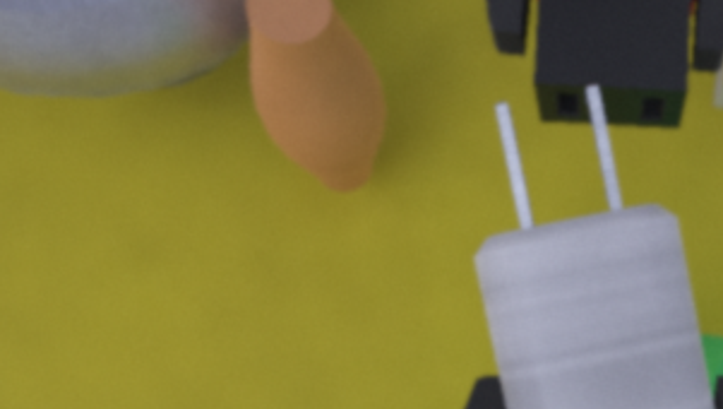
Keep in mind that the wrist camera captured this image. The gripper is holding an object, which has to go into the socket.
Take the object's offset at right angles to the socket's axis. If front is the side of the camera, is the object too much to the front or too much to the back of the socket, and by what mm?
Too much to the front, 7.3 mm.

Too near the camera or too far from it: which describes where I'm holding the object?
Too near the camera.

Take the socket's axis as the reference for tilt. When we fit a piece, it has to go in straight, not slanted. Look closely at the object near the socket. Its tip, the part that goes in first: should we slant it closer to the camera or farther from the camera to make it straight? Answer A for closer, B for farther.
B

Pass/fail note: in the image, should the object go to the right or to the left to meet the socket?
To the right

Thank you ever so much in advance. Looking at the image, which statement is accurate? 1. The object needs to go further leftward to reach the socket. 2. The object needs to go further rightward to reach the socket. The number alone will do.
2

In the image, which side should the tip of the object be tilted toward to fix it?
Right

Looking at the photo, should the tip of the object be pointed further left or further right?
It should be pointed further right.
